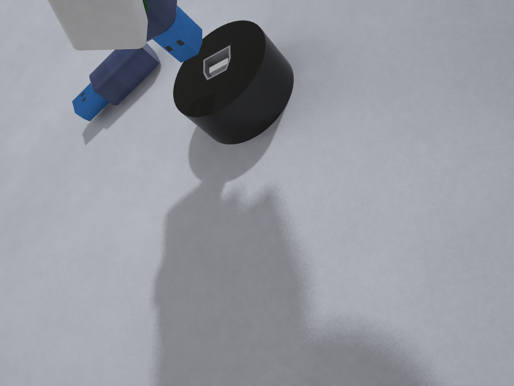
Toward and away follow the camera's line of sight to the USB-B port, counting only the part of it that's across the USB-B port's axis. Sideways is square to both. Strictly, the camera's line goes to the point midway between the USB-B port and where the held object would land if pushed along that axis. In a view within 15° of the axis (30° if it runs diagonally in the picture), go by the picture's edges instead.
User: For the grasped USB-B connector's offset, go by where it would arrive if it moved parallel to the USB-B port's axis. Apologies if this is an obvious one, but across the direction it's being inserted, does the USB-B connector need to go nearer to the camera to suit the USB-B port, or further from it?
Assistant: further
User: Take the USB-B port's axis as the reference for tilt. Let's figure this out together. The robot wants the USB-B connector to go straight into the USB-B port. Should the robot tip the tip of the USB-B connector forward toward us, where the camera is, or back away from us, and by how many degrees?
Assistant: Forward toward us, 4 degrees.
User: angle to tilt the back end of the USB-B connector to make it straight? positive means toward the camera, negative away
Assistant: -4°
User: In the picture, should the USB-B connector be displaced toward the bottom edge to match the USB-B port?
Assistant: No
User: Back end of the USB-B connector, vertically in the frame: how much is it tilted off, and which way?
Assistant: 3°, down
